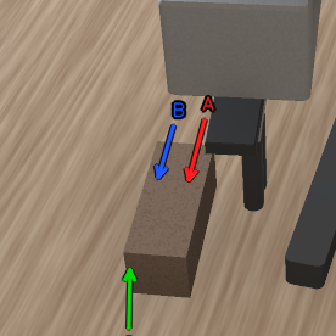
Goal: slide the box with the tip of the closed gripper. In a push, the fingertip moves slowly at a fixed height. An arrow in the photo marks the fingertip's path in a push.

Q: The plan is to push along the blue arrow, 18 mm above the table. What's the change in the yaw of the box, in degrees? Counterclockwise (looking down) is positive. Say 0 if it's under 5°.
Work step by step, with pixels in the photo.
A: The push goes from (173, 126) to (158, 176).
In the photo, it goes mostly down.
The center of mass is at (173, 216). Projected to the push's height, it's at (172, 210).
The push's line passes left of the center of mass.
Pushing down, left of the center of mass, turns it counterclockwise.
Answer: 11
